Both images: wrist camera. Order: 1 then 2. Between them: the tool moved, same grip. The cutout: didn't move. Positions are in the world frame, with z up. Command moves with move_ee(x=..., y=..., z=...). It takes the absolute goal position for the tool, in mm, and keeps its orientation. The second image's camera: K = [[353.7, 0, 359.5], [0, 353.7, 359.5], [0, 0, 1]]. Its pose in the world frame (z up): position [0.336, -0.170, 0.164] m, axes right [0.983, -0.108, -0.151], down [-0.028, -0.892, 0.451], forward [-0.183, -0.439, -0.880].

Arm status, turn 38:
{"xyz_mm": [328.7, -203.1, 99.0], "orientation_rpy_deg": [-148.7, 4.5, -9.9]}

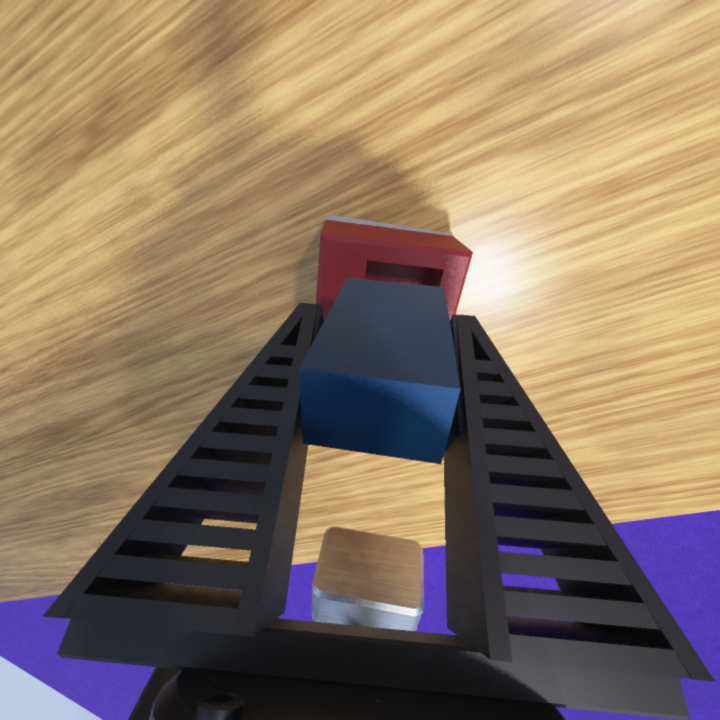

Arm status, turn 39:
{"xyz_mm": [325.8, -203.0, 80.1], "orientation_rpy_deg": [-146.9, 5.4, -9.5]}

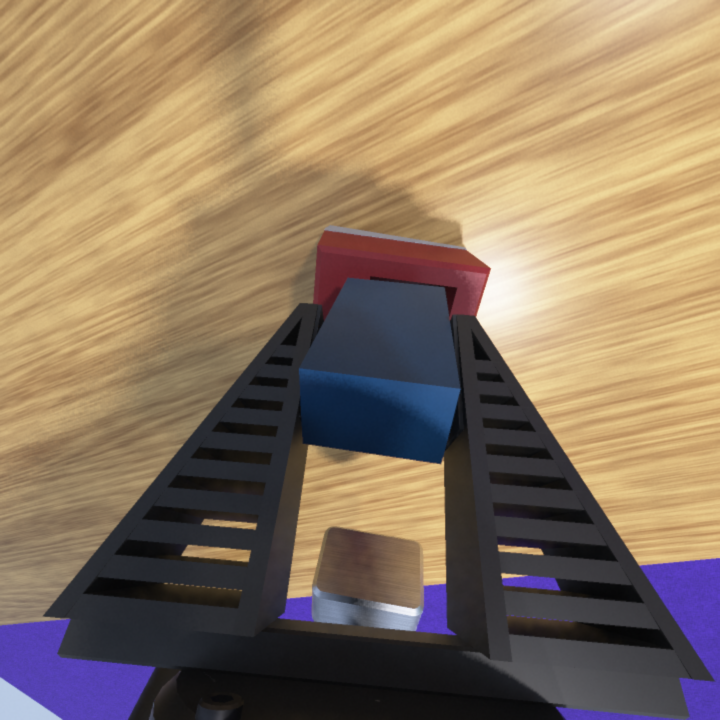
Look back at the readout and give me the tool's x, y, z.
[325.8, -203.0, 80.1]
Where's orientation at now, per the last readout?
[-146.9, 5.4, -9.5]
